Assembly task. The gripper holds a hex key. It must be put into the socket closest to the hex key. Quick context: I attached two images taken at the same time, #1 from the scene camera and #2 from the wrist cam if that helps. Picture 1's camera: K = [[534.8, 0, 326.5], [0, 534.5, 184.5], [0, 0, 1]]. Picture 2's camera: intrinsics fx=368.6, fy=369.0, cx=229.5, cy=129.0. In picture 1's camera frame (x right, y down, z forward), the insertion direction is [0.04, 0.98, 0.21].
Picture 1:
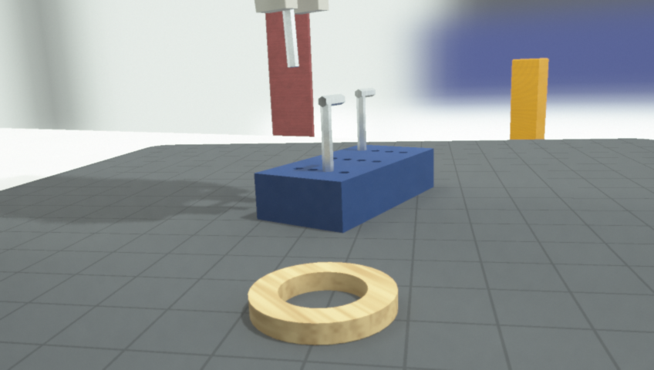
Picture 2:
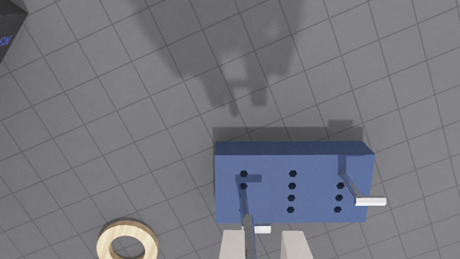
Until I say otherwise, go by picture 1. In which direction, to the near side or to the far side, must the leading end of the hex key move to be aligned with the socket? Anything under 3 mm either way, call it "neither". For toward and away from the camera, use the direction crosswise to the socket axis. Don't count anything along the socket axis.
neither
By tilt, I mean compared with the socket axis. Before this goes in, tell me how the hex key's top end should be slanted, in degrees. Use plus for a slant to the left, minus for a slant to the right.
-2°
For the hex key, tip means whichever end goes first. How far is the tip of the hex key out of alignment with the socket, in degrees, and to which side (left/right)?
2 degrees, right
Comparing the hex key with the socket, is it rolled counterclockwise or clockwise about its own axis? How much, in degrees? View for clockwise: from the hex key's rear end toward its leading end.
Hard to tell from this view: somewhere between 18 deg clockwise and 12 deg counterclockwise. A closer look or another angle would help.
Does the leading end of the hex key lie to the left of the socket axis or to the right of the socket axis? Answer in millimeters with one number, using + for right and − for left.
0.1
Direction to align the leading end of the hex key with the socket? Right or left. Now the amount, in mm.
0.1 mm left
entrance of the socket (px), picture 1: (298, 168)
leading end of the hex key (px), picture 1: (293, 67)
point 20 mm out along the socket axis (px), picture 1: (296, 124)
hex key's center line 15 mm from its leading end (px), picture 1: (290, 31)
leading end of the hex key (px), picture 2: (248, 217)
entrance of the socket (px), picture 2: (243, 173)
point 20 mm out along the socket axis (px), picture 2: (245, 191)
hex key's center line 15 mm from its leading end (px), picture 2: (249, 236)
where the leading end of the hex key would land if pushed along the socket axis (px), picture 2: (243, 174)
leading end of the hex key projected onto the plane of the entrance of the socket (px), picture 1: (298, 168)
